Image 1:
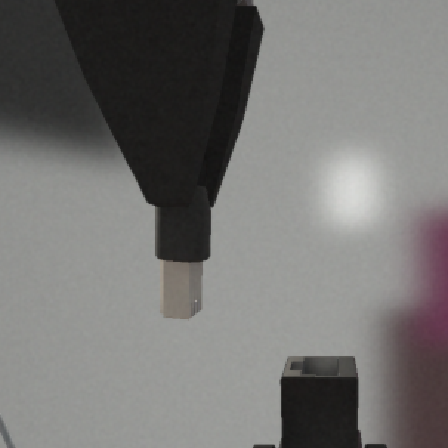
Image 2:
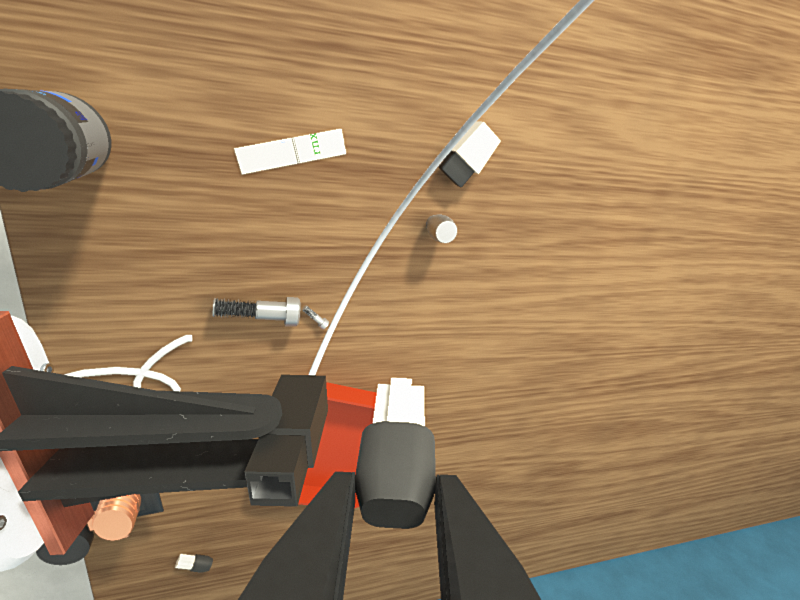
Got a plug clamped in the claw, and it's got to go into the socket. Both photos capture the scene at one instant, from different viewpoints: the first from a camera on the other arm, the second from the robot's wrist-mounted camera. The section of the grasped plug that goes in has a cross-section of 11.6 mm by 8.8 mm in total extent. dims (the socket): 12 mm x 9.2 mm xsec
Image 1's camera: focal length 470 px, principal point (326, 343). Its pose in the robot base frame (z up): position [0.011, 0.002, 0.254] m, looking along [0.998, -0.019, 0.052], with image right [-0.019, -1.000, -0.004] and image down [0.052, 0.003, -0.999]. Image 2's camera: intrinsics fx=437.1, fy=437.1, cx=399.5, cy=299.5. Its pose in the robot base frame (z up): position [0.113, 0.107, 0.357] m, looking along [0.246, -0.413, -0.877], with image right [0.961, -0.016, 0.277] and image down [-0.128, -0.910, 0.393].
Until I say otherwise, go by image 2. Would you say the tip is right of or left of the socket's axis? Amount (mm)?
right, 29.3 mm
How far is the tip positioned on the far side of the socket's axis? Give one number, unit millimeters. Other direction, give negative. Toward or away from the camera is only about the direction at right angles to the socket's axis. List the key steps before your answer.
Image 2: tip at (400, 394), socket at (271, 490)
Image 1: tip at (183, 314), socket at (320, 365)
Let g be the gap along the axis, d the offset away from image 2's camera, and s the offset to the right in image 2
s ≈ 29.3 mm
In image 2 it looks -29.1 mm out along the axis: 0.77 g + 0.64 d - 0.08 s = -29.1
In image 1 it looks -37.1 mm across the axis (right is positive): 0.97 d + 0.24 s = -37.1
Solving: g = 3.1 mm, d = -45.5 mm
Answer: -45.5
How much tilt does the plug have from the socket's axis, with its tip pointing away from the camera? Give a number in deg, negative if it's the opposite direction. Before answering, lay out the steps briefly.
If it were straight, the plug would be seen about 37° from end-on
It's seen about 42° from end-on
Its back end leans 42 - 37 = 5° away from the camera, so its tip points toward the camera
Answer: -5
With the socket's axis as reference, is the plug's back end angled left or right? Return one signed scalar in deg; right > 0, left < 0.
-1
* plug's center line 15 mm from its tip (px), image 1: (183, 258)
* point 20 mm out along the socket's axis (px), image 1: (320, 260)
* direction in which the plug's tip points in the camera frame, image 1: [-0.09, 0.96, 0.27]
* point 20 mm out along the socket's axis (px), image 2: (249, 553)
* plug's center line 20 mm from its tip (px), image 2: (396, 457)
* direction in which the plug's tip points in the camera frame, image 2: [0.05, -0.49, 0.87]
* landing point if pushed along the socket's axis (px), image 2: (401, 387)
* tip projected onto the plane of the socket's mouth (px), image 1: (184, 324)
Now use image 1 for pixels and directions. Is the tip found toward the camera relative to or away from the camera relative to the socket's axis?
away
